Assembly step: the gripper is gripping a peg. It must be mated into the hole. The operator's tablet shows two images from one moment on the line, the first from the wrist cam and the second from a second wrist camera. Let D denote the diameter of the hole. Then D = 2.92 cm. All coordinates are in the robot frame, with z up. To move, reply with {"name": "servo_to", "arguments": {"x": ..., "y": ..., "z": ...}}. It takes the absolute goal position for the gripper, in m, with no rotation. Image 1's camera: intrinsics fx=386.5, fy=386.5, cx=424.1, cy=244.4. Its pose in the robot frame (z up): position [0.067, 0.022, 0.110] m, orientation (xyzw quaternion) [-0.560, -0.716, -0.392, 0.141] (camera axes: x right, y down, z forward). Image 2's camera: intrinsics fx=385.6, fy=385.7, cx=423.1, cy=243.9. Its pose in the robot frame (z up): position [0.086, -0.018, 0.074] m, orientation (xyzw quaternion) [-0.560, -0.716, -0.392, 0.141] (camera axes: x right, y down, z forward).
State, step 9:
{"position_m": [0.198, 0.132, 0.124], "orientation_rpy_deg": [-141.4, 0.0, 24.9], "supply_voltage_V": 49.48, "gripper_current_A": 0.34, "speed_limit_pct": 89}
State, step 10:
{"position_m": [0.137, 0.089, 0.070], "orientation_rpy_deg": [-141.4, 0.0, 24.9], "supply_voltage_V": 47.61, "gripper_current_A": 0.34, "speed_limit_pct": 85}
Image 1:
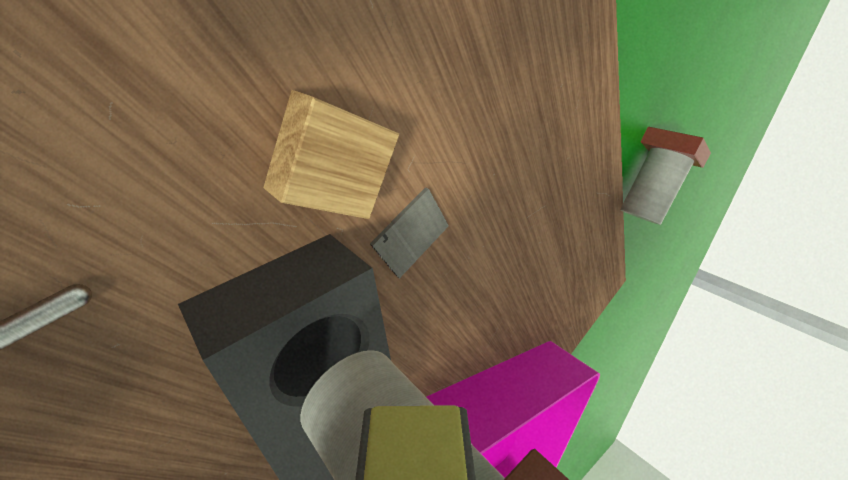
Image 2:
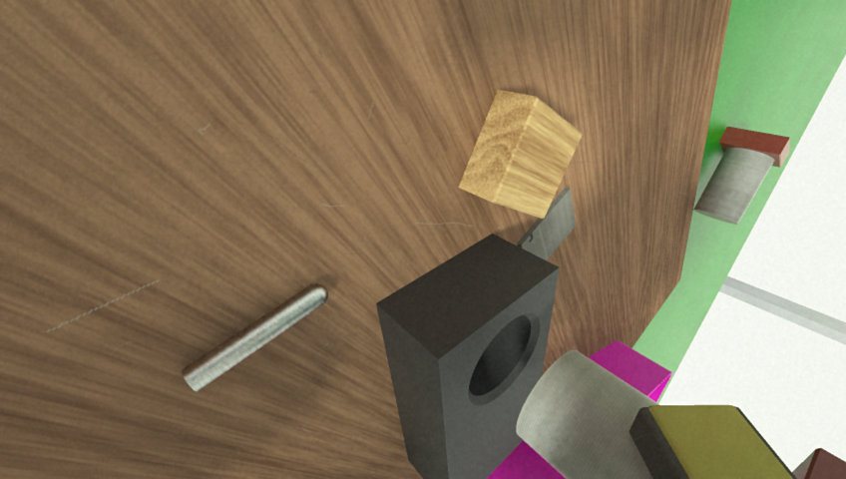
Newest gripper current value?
0.34 A
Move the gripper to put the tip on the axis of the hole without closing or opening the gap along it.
{"name": "servo_to", "arguments": {"x": 0.137, "y": 0.089, "z": 0.070}}
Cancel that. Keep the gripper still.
{"name": "servo_to", "arguments": {"x": 0.137, "y": 0.089, "z": 0.070}}
